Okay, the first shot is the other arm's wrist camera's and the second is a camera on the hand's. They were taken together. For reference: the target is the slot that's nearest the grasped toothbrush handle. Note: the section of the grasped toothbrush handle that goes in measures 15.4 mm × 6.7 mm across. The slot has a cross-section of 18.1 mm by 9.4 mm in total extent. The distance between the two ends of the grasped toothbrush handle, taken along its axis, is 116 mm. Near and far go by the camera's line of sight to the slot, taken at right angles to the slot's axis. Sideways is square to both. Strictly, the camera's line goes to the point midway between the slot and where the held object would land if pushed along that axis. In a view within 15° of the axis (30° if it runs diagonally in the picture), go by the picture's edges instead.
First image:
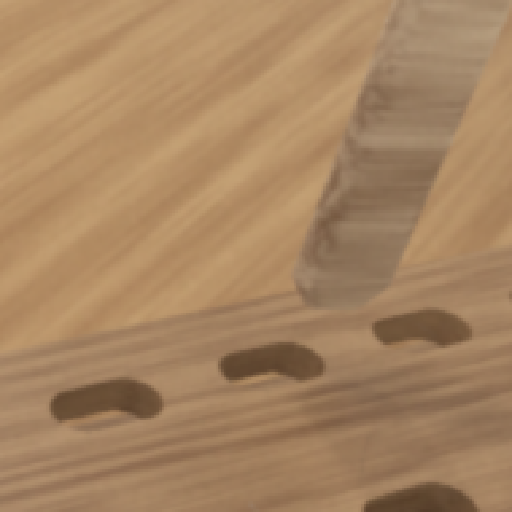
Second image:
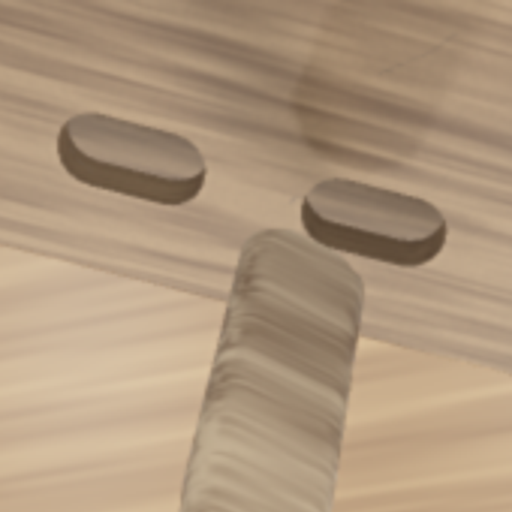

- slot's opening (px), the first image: (272, 365)
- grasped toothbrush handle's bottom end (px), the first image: (331, 302)
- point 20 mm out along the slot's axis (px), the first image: (316, 255)
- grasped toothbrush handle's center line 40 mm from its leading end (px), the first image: (436, 42)
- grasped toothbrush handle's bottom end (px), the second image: (307, 254)
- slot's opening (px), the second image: (373, 223)
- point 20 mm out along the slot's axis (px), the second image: (364, 313)
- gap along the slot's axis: 10 mm
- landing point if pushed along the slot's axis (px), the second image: (313, 210)
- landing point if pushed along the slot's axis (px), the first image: (309, 355)
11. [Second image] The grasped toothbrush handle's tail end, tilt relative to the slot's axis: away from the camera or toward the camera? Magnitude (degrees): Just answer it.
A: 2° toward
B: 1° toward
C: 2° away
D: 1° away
C
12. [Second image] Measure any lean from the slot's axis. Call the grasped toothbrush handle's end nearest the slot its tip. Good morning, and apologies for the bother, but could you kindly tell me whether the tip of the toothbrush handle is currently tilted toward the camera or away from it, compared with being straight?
Toward
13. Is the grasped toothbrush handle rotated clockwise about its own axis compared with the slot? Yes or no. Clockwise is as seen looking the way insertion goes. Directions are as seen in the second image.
yes
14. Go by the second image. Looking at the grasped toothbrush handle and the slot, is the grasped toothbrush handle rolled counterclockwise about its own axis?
no
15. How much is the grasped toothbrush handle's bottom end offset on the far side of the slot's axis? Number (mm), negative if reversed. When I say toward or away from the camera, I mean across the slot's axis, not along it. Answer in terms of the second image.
-1
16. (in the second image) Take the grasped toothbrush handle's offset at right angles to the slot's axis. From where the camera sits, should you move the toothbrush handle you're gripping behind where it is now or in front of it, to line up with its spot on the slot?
Behind
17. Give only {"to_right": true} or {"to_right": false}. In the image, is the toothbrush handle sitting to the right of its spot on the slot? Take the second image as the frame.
{"to_right": false}
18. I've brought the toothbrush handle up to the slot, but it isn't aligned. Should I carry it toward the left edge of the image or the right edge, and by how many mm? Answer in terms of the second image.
The right edge, 7 mm
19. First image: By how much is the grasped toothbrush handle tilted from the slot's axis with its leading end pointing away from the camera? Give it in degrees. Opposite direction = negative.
-2
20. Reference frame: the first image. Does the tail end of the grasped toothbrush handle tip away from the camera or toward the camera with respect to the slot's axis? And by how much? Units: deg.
away, 2°
